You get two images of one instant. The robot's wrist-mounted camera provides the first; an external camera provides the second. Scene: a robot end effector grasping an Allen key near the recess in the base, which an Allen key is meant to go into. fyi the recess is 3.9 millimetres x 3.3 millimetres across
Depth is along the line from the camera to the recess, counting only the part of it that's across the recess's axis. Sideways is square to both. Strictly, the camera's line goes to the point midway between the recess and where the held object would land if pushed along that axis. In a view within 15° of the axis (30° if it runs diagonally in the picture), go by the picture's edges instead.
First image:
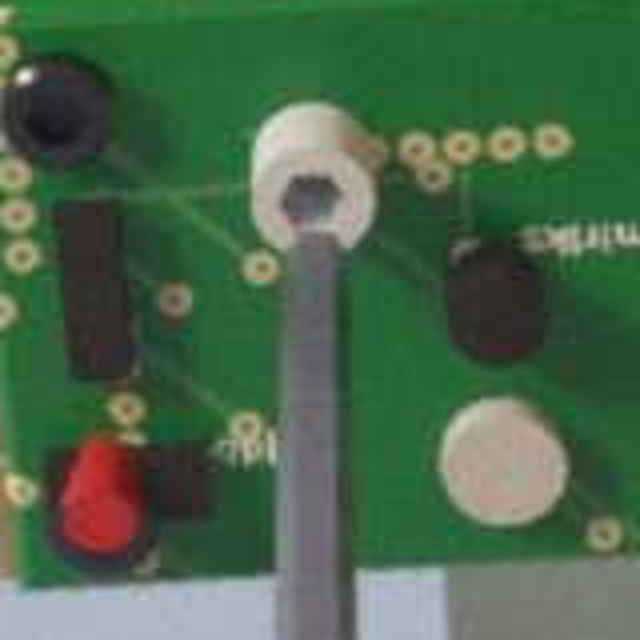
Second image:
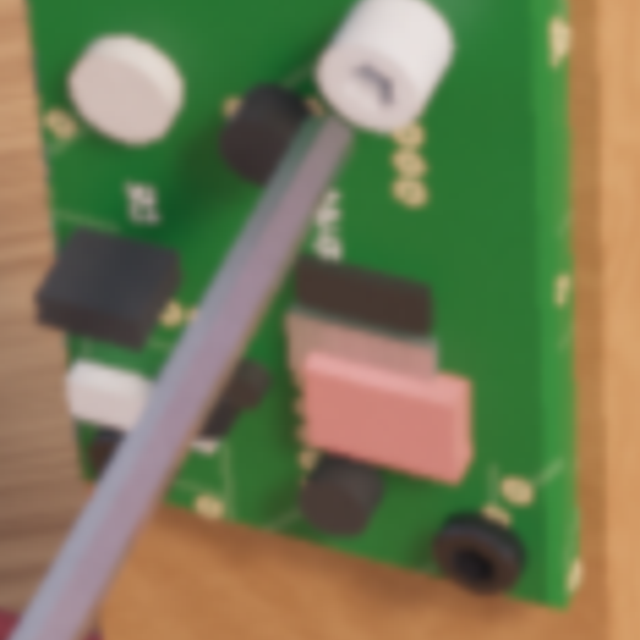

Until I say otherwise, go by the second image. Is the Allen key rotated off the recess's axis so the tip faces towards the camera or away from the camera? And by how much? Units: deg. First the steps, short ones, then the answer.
If it were straight, the Allen key would be seen about 48° from end-on
It's seen about 48° from end-on
Its tail end leans 48 - 48 = 0°
Answer: 0°
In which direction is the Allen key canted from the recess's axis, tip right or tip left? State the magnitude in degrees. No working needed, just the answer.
1° left
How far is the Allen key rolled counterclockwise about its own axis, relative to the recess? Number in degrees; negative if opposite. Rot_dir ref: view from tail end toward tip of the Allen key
-4
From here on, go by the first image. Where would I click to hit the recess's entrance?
[312, 202]
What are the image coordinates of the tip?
[316, 255]
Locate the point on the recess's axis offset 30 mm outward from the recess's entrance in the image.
[303, 535]
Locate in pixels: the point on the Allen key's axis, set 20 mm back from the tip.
[316, 467]
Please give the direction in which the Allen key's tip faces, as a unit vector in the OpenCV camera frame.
[0.00, -0.24, 0.97]
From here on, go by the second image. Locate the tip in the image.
[331, 132]
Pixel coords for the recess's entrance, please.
[369, 87]
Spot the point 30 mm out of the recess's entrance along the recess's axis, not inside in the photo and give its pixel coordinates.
[169, 422]
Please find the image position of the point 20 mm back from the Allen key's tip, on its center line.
[204, 359]
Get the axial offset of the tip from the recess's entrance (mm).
4.4
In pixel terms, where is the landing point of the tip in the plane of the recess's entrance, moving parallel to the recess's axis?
[358, 87]
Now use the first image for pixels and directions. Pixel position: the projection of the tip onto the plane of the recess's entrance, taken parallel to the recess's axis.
[317, 214]
